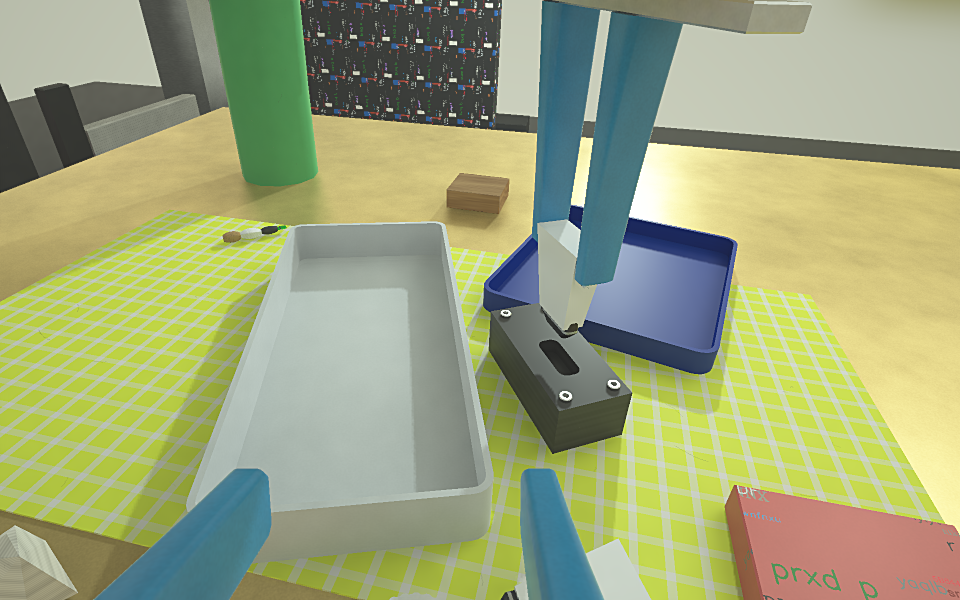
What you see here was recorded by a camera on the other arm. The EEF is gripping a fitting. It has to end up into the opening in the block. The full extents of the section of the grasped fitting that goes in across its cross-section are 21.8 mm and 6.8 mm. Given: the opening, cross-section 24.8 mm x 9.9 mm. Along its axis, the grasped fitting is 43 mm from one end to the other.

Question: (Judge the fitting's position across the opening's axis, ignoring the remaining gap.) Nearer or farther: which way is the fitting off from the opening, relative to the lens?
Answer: Farther
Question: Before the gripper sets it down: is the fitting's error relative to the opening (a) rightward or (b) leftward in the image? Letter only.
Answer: b
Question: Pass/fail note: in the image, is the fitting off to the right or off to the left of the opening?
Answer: Off to the left
